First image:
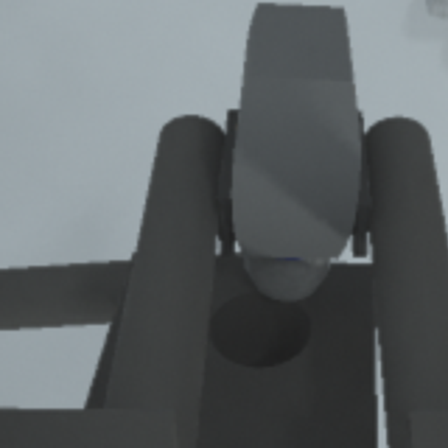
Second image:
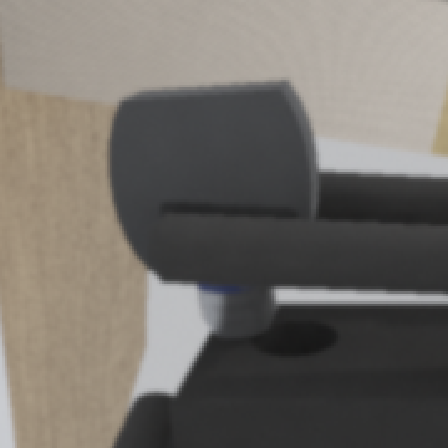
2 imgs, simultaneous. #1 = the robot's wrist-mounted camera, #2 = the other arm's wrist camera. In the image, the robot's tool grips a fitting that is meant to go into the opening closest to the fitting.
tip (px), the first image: (286,279)
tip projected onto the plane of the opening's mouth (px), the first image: (286,282)
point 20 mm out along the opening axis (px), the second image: (288,207)
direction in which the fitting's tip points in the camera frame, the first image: [-0.06, 0.92, 0.38]
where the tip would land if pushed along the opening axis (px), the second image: (242,330)
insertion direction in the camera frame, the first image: [-0.02, 0.90, 0.44]
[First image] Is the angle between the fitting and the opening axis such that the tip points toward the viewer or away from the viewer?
toward
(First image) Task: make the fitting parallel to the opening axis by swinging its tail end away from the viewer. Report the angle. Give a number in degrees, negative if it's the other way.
-4
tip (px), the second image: (241,327)
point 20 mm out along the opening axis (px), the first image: (260,199)
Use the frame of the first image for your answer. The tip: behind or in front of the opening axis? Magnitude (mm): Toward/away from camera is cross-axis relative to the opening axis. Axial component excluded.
8.2 mm behind
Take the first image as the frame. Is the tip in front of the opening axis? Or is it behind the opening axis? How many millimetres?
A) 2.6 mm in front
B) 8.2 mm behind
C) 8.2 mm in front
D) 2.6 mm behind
B
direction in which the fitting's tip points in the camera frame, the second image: [0.07, 0.95, 0.31]
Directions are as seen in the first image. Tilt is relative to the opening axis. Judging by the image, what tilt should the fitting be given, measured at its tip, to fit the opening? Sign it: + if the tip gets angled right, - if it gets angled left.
2°
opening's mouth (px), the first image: (260,328)
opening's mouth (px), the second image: (295,338)
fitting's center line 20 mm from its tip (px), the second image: (223,198)
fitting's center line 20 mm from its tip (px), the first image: (294,150)
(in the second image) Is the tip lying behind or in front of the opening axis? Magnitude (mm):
4.2 mm behind
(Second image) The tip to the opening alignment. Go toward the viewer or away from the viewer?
toward
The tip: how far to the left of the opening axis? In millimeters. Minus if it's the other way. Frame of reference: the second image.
+7.7
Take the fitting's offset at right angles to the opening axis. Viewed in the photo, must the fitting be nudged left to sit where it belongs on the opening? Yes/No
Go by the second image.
No
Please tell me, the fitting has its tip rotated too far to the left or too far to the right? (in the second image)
Too far to the right.
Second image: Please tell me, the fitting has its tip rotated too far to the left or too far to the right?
Too far to the right.
